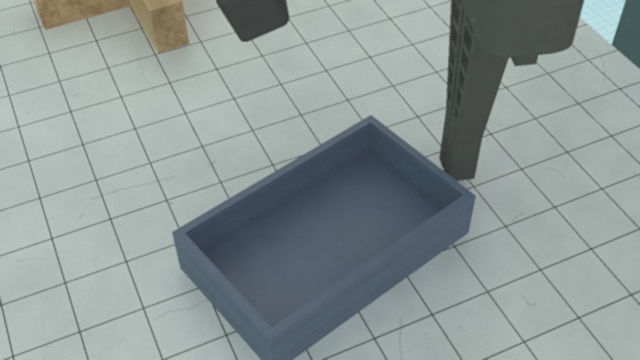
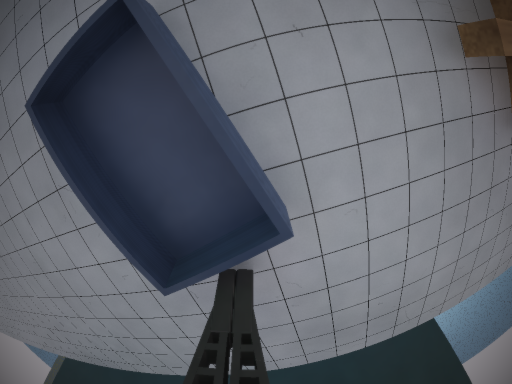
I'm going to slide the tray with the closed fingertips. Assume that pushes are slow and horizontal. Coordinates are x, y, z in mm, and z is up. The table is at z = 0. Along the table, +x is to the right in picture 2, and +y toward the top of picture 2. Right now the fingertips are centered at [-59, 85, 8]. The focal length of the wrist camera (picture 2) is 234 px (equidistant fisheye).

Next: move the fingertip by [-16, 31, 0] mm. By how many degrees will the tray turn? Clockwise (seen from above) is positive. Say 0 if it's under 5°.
0

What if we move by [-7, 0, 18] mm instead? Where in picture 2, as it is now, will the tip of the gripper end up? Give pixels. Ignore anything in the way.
[220, 302]
